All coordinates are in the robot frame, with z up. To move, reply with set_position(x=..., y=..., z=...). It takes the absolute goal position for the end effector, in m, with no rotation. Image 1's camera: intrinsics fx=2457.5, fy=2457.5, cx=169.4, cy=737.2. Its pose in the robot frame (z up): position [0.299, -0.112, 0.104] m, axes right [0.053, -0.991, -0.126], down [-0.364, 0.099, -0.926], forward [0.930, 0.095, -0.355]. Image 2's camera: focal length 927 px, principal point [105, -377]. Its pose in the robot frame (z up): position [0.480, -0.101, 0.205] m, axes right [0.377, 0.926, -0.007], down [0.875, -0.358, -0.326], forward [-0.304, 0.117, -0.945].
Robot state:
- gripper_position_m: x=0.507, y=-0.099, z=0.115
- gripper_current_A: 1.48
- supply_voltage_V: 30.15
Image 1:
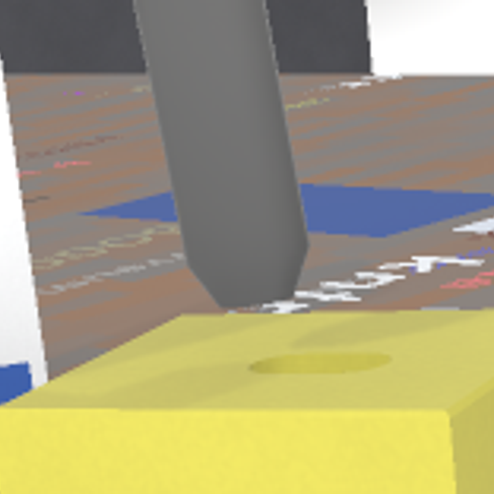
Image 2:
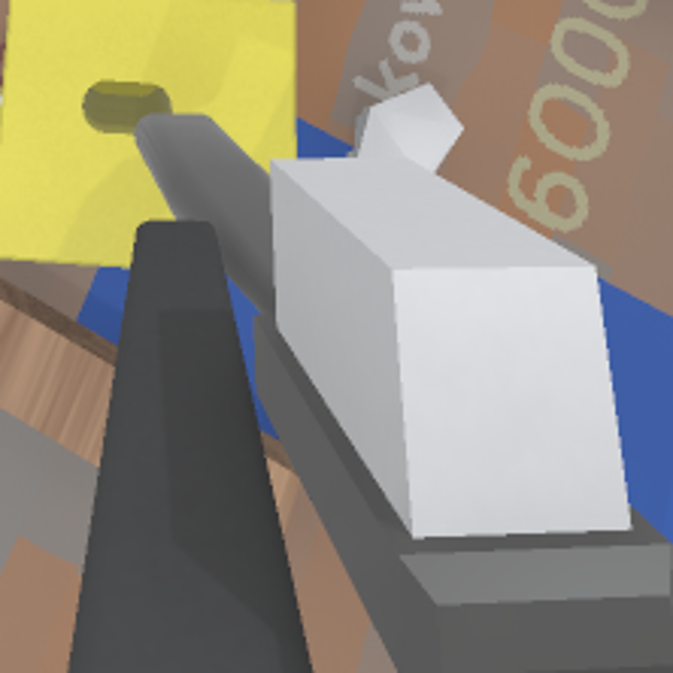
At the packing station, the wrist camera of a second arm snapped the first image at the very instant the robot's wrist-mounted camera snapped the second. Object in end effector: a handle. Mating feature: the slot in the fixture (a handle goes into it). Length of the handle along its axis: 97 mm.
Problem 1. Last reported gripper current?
1.48 A
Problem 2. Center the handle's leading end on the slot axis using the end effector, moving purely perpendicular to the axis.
set_position(x=0.503, y=-0.104, z=0.115)
